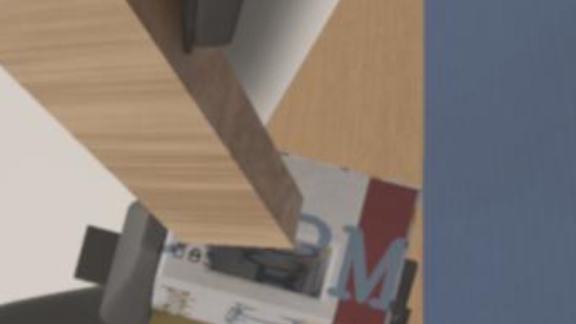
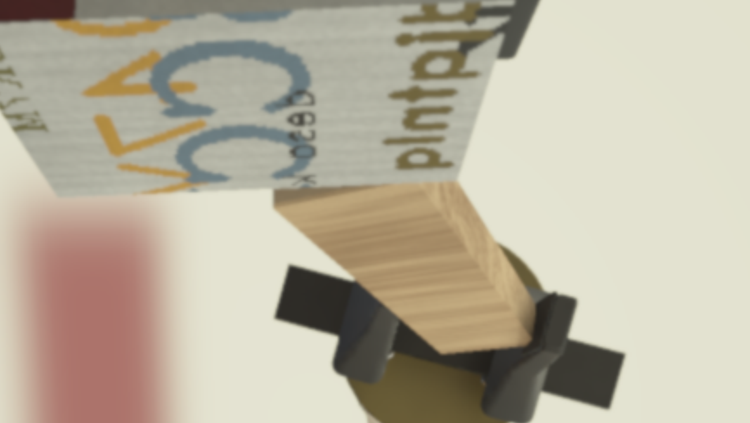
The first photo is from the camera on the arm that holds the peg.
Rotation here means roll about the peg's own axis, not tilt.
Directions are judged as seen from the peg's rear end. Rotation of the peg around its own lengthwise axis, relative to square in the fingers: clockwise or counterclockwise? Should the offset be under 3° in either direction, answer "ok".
clockwise
